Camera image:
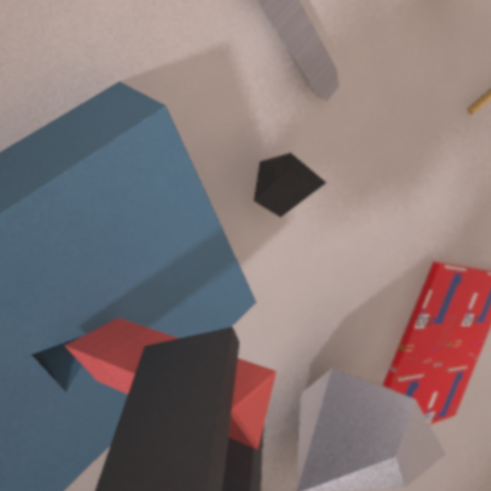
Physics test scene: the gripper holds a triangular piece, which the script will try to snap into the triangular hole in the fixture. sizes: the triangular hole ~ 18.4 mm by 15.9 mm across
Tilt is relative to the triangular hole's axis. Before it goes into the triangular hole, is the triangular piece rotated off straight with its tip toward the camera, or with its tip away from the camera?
It's rotated with its tip away from the camera.
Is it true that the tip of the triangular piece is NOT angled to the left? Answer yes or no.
no
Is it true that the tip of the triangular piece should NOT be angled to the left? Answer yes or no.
yes
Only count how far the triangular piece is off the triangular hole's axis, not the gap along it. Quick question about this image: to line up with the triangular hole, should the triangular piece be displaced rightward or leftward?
It should be displaced leftward.
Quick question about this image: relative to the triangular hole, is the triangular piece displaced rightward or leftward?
It's displaced rightward.
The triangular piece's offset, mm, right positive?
5.8 mm
